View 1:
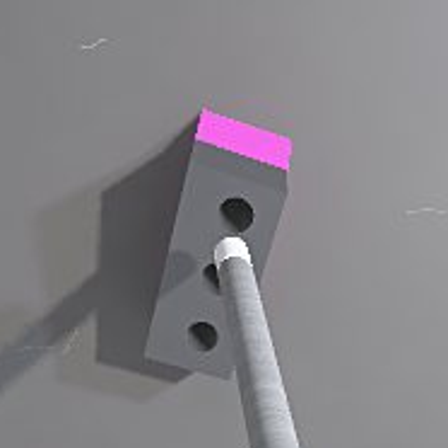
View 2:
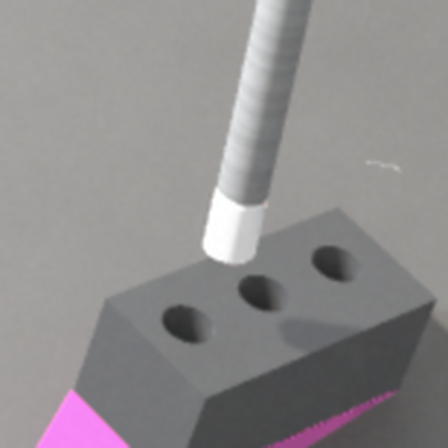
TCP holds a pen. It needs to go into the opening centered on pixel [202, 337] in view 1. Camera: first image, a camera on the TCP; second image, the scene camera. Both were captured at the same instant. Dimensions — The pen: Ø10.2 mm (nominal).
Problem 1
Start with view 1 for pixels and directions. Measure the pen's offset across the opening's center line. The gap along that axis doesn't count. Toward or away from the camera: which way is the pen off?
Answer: Toward the camera
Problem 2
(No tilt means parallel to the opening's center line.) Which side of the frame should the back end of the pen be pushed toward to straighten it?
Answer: Left
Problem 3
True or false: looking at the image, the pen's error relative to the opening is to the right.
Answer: True
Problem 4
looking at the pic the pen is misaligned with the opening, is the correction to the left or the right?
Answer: to the left
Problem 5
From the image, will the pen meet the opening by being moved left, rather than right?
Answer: Yes
